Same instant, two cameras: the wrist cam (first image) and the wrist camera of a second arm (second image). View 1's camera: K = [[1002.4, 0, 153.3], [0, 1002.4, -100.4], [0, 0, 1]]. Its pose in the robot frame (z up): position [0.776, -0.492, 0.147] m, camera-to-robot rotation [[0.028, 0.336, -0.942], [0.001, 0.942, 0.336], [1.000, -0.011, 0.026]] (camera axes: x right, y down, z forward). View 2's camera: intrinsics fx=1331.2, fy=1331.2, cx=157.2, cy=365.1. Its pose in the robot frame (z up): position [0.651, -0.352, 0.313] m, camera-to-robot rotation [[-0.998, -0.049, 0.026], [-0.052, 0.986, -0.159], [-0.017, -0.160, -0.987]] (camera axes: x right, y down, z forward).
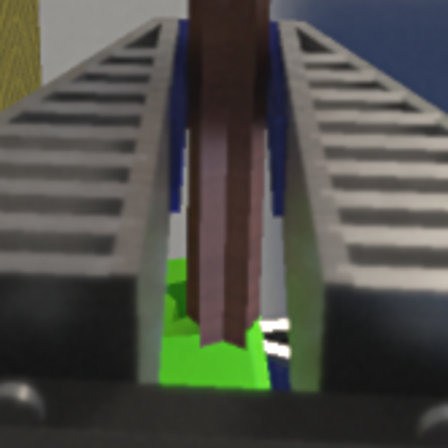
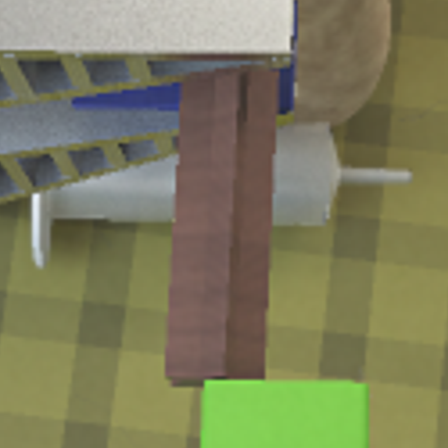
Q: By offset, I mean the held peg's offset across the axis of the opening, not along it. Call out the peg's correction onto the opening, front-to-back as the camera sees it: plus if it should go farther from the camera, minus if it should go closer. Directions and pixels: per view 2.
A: +3.5 mm
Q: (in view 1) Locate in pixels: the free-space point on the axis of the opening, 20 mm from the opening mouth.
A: (183, 195)
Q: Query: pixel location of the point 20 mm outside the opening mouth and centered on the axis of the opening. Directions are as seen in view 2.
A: (290, 246)
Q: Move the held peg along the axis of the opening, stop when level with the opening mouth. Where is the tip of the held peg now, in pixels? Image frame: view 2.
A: (210, 392)
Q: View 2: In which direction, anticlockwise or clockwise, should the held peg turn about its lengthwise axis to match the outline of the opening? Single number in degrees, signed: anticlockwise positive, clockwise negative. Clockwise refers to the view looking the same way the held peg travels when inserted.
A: 0
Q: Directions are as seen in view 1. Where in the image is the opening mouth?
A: (200, 293)
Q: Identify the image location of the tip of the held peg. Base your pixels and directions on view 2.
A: (210, 383)
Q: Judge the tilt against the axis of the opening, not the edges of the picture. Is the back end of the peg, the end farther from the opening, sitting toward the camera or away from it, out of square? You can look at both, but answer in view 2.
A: Toward the camera
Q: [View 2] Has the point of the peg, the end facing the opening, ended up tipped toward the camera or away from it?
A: Away from it
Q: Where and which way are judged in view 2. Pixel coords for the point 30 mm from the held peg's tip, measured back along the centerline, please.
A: (223, 135)
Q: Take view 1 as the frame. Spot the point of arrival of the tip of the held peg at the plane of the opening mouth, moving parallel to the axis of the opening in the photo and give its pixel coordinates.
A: (223, 330)
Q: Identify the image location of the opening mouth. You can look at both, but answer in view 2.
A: (286, 403)
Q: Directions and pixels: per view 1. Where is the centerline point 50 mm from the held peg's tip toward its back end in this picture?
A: (228, 44)
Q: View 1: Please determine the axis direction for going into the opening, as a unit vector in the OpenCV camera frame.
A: [0.15, 0.93, 0.34]
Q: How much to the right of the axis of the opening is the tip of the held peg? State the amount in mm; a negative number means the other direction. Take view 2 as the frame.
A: -8.9
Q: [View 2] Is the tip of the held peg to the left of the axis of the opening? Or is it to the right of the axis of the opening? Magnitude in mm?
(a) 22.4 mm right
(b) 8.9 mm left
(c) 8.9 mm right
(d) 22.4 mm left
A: b
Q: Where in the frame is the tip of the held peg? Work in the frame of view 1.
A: (222, 325)
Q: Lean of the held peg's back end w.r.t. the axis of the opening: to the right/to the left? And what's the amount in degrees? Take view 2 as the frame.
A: right, 1°
